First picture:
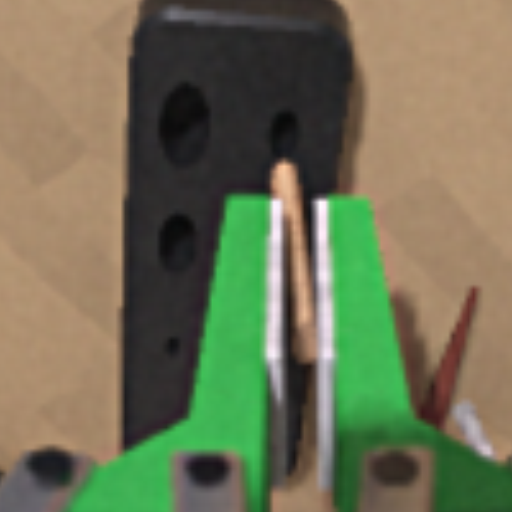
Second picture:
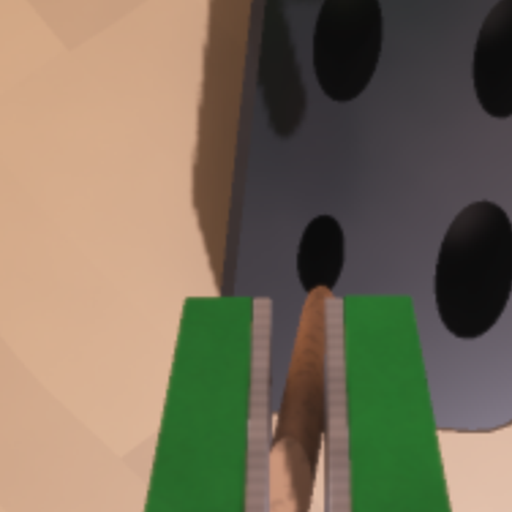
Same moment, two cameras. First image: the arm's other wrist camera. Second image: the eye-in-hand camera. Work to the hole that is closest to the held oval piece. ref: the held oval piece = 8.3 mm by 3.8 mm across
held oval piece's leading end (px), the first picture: (284, 183)
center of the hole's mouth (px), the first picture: (284, 134)
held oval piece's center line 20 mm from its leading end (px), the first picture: (297, 281)
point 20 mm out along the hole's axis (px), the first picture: (286, 207)
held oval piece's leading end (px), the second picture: (320, 328)
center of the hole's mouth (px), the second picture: (321, 255)
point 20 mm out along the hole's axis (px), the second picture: (318, 363)
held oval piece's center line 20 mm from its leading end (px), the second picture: (301, 423)
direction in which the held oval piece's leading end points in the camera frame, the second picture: [0.04, -0.17, 0.99]
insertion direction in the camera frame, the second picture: [-0.03, -0.30, 0.95]
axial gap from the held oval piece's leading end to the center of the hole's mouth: 14 mm
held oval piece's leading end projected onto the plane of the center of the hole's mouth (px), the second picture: (322, 256)
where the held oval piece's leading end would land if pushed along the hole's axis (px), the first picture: (283, 134)
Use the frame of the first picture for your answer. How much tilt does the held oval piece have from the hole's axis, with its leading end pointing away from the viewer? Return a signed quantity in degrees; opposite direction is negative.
-8
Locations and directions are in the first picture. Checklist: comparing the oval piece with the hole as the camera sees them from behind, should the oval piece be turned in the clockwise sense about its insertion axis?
Yes
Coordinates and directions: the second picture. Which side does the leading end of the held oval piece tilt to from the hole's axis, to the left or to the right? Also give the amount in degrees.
4 degrees right
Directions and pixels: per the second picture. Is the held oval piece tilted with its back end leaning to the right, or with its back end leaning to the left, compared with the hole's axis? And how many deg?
4 degrees left
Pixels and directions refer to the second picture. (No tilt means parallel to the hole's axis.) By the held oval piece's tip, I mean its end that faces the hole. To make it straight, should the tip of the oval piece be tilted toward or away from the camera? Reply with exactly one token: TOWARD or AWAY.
TOWARD
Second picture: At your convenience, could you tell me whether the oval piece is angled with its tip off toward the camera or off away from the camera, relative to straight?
Away
